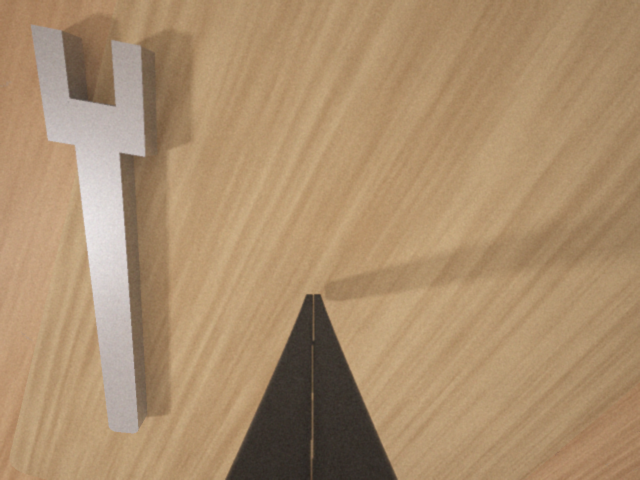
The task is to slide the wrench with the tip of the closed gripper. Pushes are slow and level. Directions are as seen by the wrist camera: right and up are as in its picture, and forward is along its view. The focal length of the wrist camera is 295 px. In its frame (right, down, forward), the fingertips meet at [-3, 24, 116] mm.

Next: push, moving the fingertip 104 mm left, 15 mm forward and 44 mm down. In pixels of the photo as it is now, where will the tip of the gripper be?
[80, 394]

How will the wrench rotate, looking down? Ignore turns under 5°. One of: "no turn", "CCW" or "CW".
CW
